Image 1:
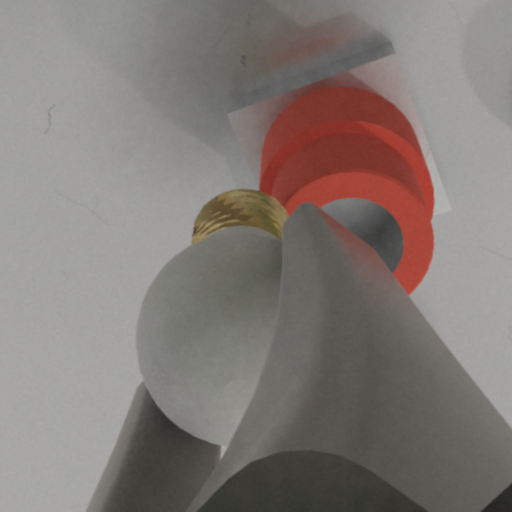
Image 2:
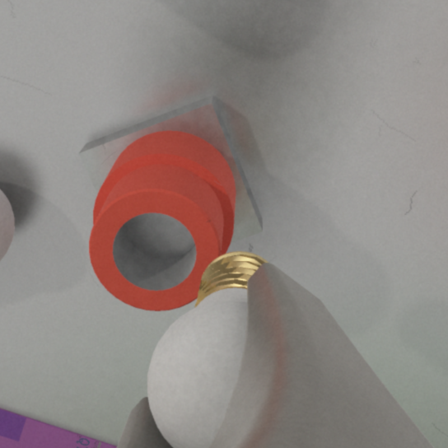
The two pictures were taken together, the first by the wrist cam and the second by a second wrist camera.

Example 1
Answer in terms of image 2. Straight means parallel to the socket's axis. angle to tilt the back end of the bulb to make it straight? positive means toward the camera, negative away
+3°
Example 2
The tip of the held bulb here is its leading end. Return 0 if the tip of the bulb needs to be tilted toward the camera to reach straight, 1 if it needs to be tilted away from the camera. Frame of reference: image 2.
1
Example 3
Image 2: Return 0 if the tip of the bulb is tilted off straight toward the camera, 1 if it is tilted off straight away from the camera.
0
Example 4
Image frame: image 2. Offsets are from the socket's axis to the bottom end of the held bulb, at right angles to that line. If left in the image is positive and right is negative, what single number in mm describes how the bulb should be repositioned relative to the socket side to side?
+15.6 mm
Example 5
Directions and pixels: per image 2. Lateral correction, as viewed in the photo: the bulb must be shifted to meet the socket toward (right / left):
Left
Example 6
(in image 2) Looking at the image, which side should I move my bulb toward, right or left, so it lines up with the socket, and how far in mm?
Left, 15.6 mm
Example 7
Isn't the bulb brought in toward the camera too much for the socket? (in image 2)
No
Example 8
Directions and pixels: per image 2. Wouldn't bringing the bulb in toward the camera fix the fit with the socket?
Yes
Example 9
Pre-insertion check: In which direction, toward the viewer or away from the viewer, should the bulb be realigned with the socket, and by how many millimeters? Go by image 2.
Toward the viewer, 1.5 mm
